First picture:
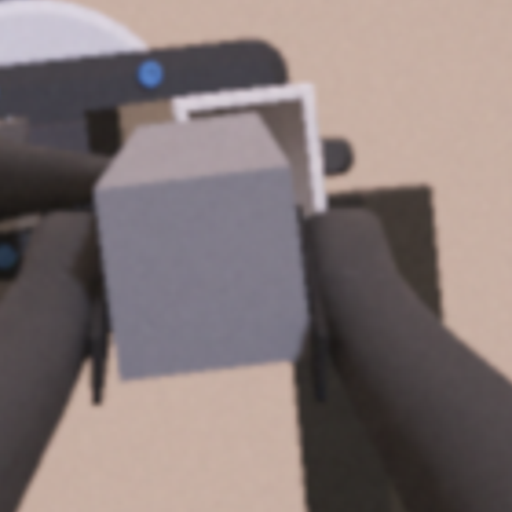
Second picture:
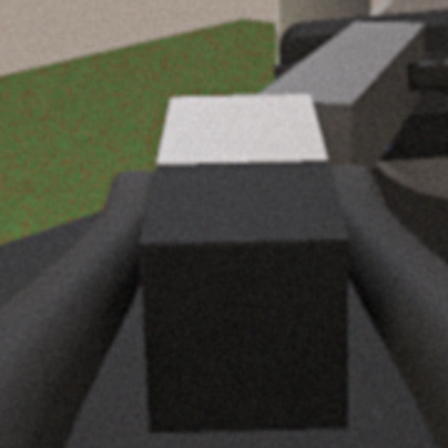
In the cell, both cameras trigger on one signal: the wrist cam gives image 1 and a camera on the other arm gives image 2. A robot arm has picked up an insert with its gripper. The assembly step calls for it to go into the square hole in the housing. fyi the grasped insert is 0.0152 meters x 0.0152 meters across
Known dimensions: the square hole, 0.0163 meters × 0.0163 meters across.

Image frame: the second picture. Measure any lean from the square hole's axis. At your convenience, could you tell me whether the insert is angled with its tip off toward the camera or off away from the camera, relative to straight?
Toward

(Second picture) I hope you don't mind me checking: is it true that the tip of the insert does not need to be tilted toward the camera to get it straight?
Yes

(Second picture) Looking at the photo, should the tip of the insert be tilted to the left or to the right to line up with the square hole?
To the right.

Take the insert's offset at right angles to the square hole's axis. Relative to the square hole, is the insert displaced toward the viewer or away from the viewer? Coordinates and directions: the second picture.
Away from the viewer

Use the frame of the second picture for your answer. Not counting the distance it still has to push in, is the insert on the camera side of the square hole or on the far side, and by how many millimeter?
On the far side, 2 mm.

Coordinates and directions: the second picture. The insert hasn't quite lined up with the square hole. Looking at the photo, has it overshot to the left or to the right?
It has overshot to the right.
